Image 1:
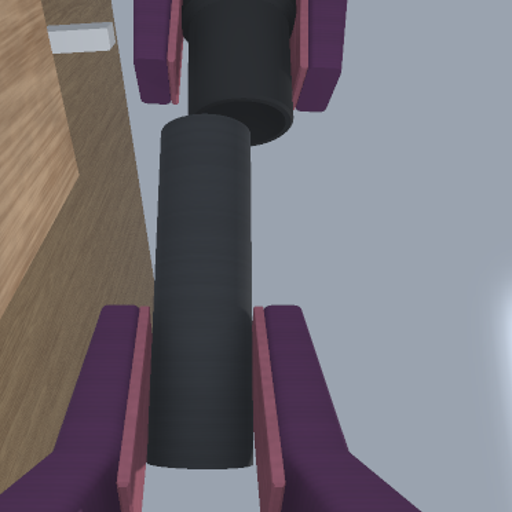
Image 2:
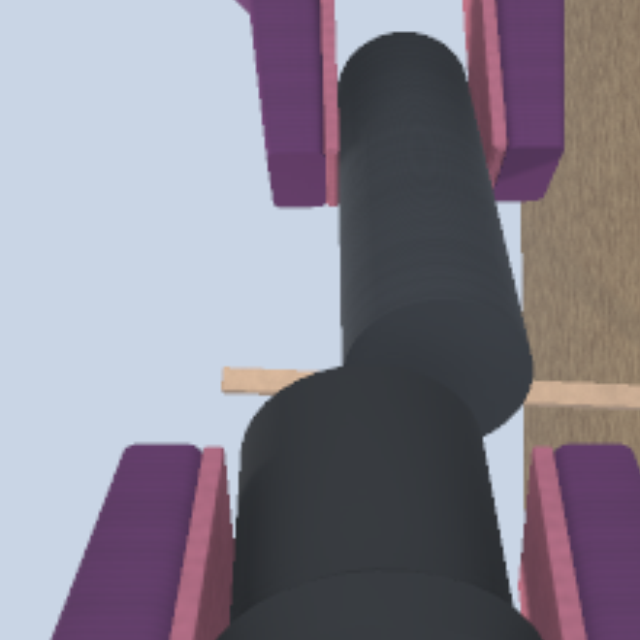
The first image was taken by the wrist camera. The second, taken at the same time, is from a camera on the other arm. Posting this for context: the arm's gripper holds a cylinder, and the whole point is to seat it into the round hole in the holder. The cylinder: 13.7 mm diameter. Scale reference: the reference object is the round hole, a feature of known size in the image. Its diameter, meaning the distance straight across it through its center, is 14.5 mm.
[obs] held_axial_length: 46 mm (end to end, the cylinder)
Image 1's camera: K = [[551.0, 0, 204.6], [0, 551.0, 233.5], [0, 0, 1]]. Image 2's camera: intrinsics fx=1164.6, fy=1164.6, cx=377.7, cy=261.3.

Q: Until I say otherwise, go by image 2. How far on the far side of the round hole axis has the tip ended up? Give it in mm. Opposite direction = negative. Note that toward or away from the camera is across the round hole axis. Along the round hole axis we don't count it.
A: -3.1
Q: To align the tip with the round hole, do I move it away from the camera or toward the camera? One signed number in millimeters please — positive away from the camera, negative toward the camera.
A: 3.1
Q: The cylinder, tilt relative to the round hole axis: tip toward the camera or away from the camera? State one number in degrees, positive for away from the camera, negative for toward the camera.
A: -1
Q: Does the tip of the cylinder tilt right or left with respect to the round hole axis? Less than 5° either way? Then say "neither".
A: neither
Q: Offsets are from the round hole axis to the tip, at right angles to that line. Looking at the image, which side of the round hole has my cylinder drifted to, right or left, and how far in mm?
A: Right, 5.9 mm
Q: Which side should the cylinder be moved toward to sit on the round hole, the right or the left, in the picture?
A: left
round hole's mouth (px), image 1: x=240, y=124
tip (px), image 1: x=205, y=136
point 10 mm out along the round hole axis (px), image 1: x=241, y=182
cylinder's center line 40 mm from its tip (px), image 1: x=200, y=410
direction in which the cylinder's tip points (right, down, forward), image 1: [0.02, -0.96, 0.29]
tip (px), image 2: x=438, y=377
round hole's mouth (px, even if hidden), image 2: x=362, y=454
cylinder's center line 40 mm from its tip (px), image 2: x=406, y=121
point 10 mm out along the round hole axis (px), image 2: x=357, y=364
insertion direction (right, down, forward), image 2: [0.05, 0.56, -0.82]
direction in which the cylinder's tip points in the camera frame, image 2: [0.04, 0.56, -0.83]
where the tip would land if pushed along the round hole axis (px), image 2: x=443, y=413
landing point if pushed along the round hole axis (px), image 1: x=205, y=113
